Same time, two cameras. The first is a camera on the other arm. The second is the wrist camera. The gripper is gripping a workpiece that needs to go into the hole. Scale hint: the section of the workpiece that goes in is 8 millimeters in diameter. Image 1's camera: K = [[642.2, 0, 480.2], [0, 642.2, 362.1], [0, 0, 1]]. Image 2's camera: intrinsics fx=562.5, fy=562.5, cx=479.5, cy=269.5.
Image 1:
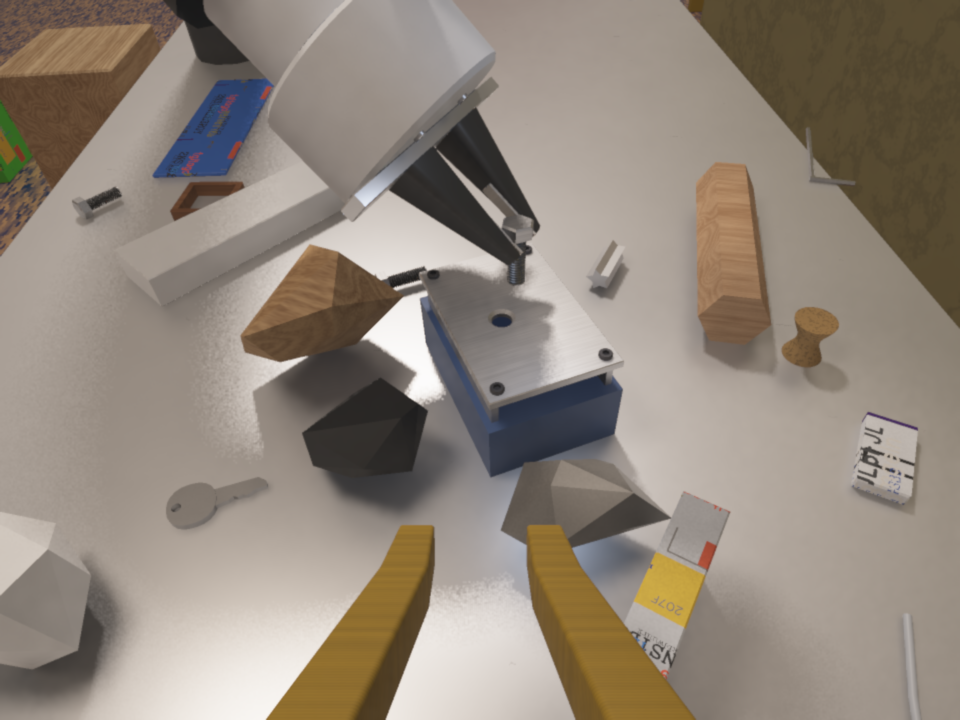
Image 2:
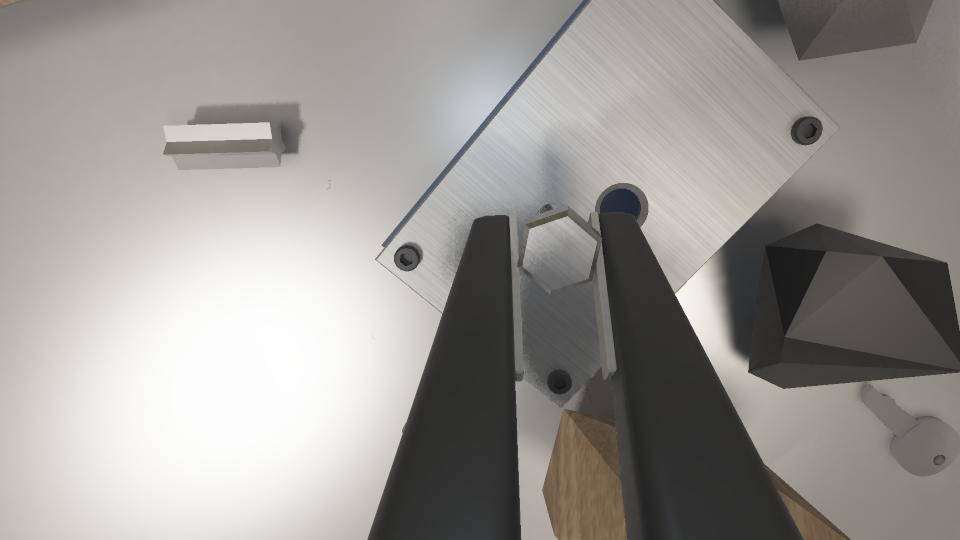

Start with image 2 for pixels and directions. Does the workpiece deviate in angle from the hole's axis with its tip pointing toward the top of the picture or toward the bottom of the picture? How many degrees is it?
up, 1 deg

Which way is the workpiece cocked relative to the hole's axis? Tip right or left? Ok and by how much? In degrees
right, 4 deg

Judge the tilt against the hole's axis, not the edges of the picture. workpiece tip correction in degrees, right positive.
-4

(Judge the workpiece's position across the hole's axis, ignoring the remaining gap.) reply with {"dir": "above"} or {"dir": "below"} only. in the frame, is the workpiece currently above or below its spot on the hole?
{"dir": "below"}
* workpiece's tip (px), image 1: (515, 281)
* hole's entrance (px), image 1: (501, 318)
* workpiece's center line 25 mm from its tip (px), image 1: (517, 230)
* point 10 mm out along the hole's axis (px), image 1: (501, 300)
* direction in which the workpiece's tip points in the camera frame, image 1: [0.01, 0.75, 0.67]
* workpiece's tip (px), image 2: (553, 220)
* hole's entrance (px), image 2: (621, 209)
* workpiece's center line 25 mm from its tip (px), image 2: (558, 248)
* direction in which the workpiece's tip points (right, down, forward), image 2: [0.10, -0.27, 0.96]
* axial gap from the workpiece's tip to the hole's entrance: 8.3 mm
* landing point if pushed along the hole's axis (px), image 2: (549, 214)
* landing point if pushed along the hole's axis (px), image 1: (515, 295)

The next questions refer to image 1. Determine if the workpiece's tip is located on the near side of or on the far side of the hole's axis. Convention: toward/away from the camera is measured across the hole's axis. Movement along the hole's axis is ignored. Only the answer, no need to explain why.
far side

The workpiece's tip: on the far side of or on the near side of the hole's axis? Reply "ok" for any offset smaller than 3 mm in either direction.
far side

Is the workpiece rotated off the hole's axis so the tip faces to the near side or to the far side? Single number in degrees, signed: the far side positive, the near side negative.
-4

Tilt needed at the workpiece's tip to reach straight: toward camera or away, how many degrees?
Away, 4°

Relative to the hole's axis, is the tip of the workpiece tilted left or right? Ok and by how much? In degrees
left, 1 deg

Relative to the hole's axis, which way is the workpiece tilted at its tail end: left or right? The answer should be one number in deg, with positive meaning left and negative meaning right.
-1
